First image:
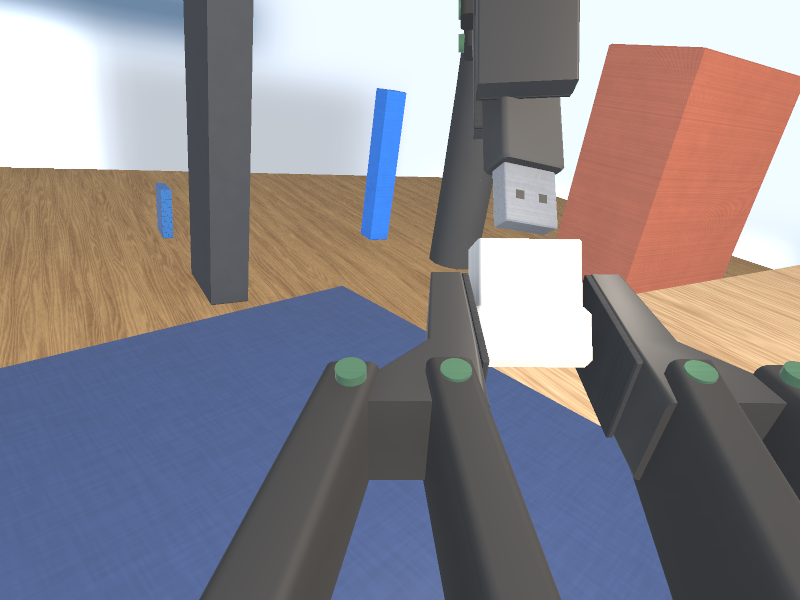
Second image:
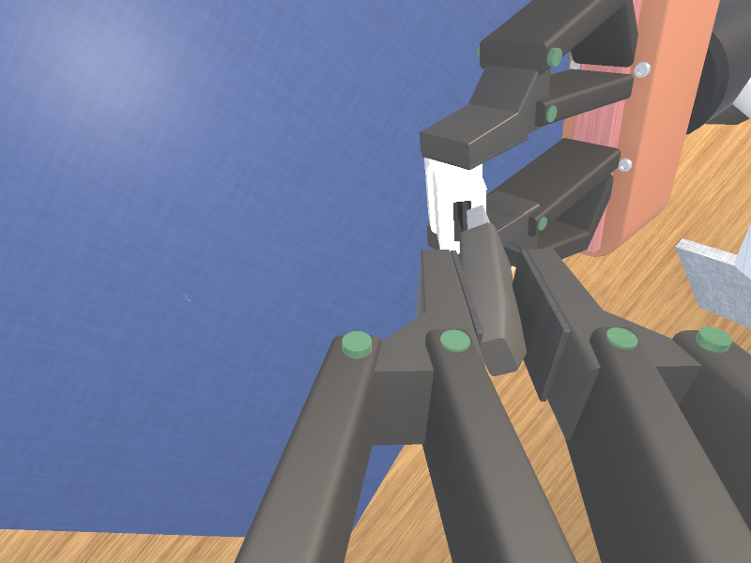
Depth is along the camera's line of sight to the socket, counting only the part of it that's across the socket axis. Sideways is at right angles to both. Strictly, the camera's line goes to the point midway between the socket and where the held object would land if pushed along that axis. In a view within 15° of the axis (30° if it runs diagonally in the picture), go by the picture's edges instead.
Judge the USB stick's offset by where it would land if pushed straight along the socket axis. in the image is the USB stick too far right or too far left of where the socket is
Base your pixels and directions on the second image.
too far right
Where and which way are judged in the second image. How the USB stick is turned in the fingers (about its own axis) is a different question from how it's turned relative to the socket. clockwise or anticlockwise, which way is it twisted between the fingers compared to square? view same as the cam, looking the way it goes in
anticlockwise
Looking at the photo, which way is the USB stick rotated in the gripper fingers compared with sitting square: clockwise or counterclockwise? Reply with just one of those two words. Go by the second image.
counterclockwise
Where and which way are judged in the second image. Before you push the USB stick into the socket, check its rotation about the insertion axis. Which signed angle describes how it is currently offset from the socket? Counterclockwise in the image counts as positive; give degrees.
+20°
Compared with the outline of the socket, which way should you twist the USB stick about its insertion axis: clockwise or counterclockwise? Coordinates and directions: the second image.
Twist it clockwise.
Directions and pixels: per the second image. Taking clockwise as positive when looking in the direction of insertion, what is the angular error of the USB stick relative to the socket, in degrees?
-20°
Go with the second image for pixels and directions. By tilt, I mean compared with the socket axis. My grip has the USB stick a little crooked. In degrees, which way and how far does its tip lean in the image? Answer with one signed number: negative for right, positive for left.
-6°
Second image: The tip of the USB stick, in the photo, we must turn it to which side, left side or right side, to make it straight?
left
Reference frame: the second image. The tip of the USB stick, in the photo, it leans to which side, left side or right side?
right
